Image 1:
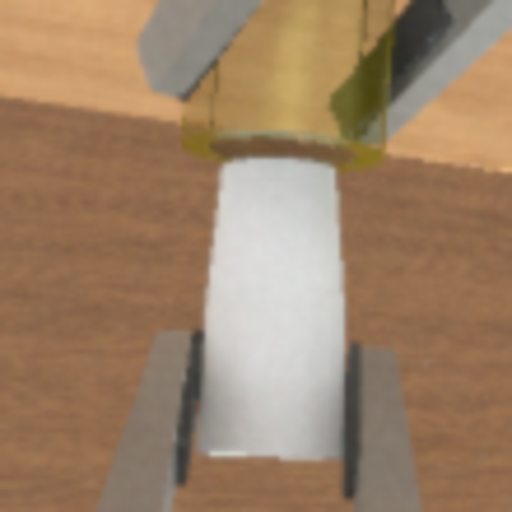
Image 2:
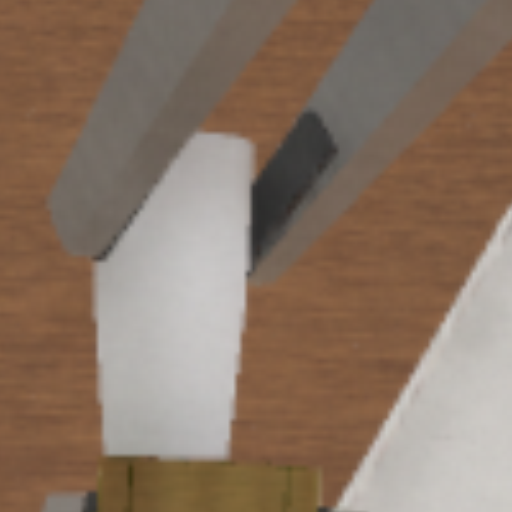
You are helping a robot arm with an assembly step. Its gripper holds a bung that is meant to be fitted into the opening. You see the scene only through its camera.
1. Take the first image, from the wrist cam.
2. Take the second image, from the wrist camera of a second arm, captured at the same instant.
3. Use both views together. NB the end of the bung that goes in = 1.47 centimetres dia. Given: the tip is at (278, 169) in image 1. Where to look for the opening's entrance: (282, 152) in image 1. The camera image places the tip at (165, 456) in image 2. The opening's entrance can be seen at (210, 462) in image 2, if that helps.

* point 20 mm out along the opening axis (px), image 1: (268, 347)
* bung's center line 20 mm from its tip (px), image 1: (273, 356)
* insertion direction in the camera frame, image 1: [0.07, -0.99, 0.12]
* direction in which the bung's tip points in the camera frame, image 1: [0.03, -0.99, 0.12]
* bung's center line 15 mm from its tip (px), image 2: (169, 302)
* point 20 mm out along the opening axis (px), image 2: (222, 251)
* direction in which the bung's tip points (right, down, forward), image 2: [-0.03, 1.00, 0.02]
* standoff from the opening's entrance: 0.0004 m
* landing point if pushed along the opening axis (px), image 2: (165, 460)
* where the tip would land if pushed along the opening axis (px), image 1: (278, 165)
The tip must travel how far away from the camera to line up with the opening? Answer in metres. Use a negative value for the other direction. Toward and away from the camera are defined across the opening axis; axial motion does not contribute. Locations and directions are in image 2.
-0.0061
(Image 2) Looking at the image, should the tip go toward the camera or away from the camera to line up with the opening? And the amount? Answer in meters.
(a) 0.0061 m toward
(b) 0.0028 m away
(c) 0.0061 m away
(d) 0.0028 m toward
a
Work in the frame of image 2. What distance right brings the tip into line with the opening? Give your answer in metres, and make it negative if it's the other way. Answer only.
0.0043
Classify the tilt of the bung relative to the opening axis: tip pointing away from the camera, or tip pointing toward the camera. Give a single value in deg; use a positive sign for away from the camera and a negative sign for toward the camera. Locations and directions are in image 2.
2
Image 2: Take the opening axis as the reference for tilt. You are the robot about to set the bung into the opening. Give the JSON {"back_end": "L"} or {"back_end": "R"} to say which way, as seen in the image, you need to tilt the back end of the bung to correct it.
{"back_end": "R"}
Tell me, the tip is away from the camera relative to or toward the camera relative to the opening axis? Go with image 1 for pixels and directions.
away
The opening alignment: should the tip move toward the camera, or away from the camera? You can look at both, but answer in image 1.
toward
